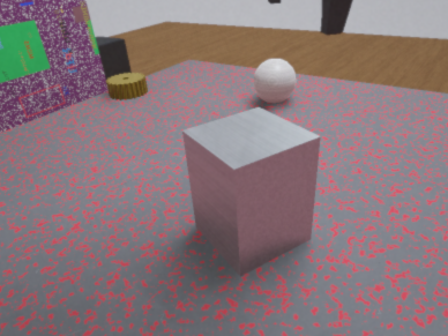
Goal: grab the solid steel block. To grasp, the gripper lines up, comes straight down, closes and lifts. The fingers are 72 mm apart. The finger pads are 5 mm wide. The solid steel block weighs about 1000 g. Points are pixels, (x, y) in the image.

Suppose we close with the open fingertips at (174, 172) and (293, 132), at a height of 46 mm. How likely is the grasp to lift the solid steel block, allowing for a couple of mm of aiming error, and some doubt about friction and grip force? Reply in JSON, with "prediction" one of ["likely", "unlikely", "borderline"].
{"prediction": "likely"}
